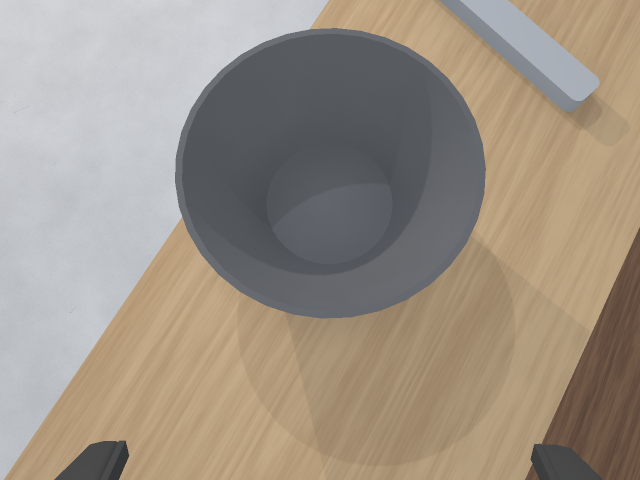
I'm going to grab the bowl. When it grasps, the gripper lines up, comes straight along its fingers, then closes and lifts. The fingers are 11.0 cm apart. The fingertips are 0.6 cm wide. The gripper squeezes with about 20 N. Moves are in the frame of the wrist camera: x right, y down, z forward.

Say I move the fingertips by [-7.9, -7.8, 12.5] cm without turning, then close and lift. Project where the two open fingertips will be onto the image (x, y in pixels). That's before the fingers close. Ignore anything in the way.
[68, 200] and [278, 200]

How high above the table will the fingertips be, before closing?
4.9 cm

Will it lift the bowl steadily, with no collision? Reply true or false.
false

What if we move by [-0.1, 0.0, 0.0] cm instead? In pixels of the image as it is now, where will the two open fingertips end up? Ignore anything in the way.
[125, 447] and [529, 450]
